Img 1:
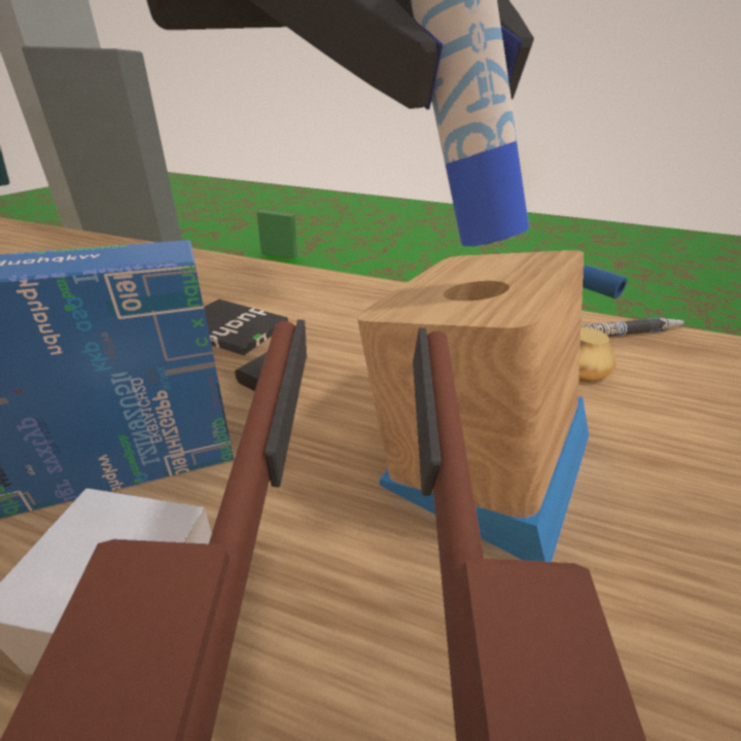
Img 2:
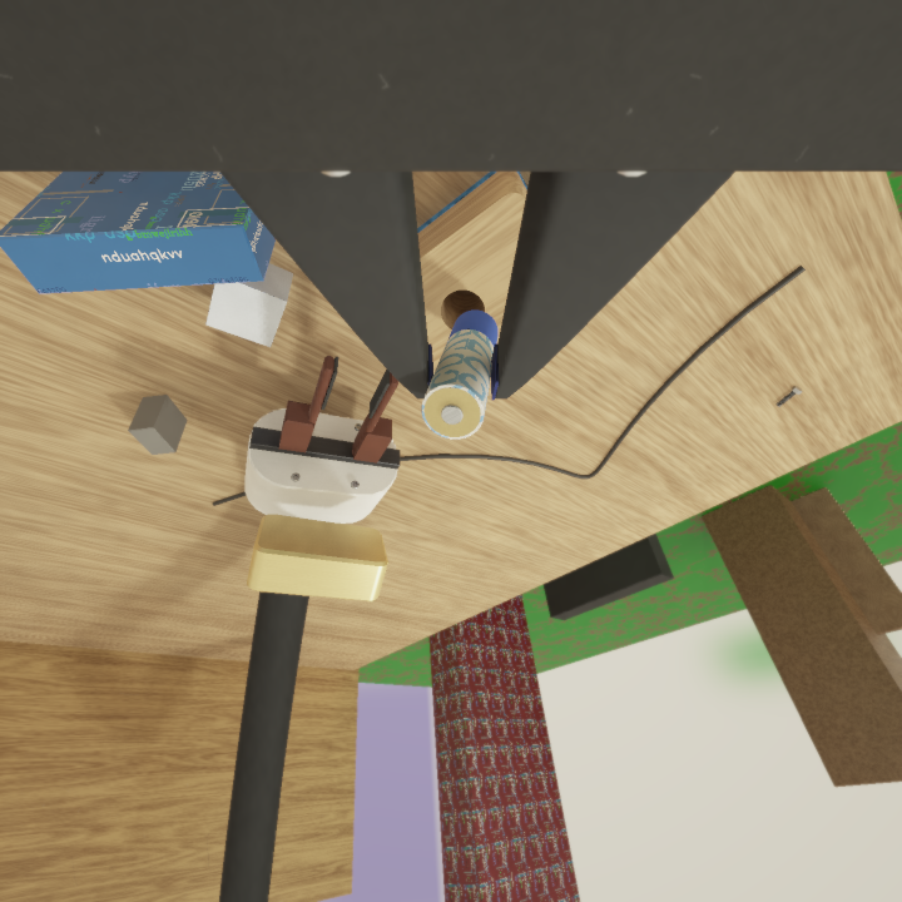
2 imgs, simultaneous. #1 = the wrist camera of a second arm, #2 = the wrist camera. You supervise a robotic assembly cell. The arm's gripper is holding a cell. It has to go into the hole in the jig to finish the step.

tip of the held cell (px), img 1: [494, 236]
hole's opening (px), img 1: [475, 290]
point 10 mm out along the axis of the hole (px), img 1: [473, 256]
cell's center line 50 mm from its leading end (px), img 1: [456, 21]
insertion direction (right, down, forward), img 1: [0.18, 0.89, 0.43]
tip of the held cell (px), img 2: [475, 332]
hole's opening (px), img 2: [462, 311]
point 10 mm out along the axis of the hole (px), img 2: [461, 321]
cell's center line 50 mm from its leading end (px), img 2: [459, 389]
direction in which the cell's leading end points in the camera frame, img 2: [0.15, -0.57, 0.81]
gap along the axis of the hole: 14.2 mm
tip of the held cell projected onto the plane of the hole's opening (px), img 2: [476, 317]
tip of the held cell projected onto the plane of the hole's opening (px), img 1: [497, 286]
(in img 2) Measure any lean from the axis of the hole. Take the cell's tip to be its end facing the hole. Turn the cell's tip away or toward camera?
toward
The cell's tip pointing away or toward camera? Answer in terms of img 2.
away
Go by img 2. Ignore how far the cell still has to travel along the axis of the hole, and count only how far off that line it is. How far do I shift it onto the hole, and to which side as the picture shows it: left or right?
5.8 mm to the left
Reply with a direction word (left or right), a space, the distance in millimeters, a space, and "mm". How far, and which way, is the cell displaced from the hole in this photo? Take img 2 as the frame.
right 5.8 mm
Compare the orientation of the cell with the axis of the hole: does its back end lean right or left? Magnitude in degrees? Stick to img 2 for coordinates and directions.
left, 5°
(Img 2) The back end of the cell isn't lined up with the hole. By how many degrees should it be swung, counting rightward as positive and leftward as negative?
+5°
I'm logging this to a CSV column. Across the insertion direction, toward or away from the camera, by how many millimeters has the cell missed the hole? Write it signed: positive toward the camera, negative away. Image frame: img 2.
-2.2
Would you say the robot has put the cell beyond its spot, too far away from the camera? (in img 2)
Yes
